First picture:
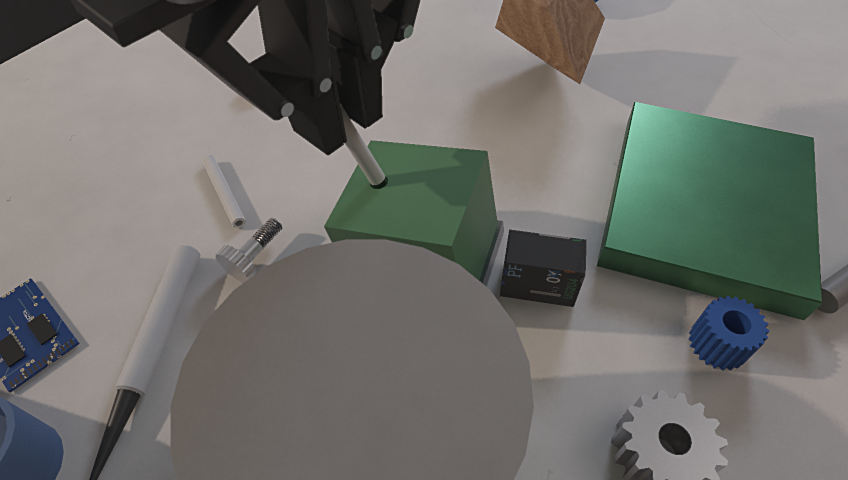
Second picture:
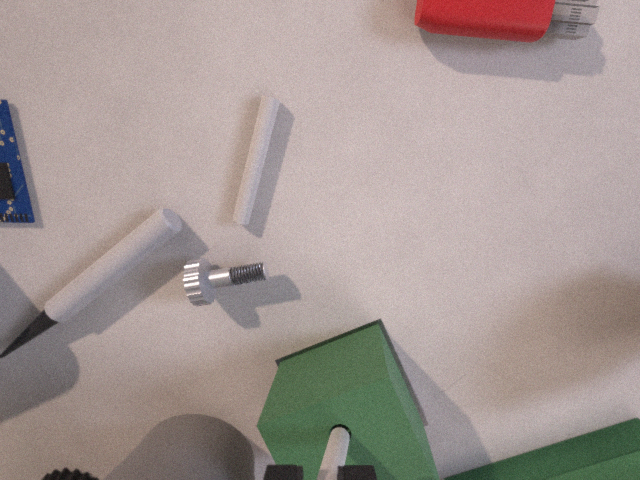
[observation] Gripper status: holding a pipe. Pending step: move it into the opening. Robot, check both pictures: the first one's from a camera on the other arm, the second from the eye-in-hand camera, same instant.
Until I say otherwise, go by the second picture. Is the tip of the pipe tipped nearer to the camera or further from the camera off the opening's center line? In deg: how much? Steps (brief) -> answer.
If it were straight, the pipe would be seen about 37° from end-on
It's seen about 27° from end-on
Its rear end leans 37 - 27 = 10° nearer to the camera, so its tip points further from the camera
Final answer: Further, 10°
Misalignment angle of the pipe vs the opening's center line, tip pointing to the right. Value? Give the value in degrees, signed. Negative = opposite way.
6
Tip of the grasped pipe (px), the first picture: (377, 179)
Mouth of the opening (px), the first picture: (379, 182)
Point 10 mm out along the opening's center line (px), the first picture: (372, 164)
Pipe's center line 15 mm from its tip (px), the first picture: (360, 152)
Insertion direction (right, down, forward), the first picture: [0.19, 0.62, 0.76]
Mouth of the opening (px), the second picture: (340, 434)
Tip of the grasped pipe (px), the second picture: (339, 437)
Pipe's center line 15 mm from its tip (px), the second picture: (333, 461)
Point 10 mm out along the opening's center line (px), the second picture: (339, 455)
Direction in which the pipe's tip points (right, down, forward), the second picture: [0.17, 0.03, 0.98]
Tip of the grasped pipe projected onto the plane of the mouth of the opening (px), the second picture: (340, 433)
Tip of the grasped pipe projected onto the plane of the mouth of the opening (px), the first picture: (378, 182)
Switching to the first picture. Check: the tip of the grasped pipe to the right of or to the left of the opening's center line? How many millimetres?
Left, 0.1 mm
